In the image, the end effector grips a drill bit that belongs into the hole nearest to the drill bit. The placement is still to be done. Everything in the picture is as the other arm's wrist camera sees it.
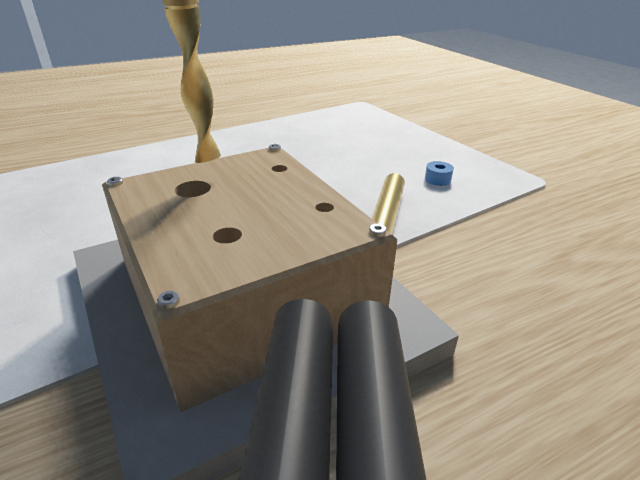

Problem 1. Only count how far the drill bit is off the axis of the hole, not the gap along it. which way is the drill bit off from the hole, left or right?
right
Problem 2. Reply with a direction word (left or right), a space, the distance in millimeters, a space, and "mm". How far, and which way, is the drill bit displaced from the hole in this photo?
right 8 mm
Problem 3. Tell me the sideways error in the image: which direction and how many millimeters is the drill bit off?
Right, 8 mm
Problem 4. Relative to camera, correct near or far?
Near
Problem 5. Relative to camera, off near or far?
Far
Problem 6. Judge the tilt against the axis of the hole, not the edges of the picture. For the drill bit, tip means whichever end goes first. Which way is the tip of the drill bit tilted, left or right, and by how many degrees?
Right, 2 degrees
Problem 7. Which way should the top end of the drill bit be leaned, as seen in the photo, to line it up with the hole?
Right
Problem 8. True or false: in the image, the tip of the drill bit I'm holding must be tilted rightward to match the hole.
False
